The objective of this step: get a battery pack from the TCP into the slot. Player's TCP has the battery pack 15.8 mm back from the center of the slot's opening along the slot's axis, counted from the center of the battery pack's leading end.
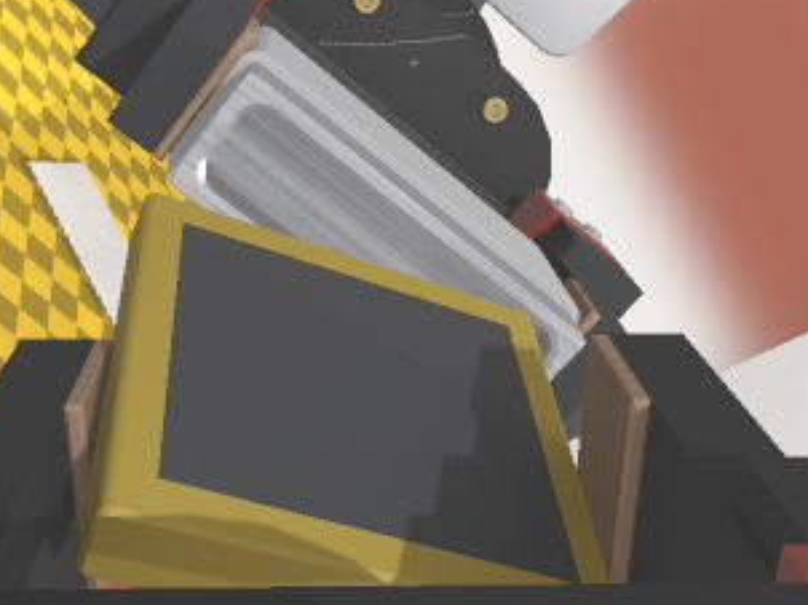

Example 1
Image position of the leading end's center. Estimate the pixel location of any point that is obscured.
(335, 281)

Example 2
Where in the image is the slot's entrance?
(384, 264)

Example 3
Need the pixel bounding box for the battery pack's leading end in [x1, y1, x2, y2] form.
[131, 192, 526, 359]

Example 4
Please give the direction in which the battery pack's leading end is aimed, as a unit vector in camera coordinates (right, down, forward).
[-0.04, -0.65, 0.76]

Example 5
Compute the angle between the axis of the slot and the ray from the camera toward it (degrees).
18.2

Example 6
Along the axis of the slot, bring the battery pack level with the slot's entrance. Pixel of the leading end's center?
(333, 245)

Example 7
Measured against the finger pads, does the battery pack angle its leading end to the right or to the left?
left

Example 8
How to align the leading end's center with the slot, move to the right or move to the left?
right

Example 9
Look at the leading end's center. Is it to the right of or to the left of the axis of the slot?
left

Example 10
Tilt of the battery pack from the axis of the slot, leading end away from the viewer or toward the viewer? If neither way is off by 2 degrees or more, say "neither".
toward

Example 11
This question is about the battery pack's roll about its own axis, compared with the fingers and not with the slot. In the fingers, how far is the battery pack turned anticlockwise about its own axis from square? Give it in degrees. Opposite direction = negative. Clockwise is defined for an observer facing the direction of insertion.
-22.7

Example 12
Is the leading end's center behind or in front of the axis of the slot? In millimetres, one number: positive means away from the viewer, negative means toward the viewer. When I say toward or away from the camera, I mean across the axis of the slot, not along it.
-4

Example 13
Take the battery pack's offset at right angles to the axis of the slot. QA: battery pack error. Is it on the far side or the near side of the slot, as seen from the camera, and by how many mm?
Near side, 4 mm

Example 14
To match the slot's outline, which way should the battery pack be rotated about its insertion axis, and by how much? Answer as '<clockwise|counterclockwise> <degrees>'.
clockwise 16.6

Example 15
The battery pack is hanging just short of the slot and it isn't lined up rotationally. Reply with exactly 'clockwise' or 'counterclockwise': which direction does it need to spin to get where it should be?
clockwise

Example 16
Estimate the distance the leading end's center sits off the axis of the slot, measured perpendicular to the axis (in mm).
8
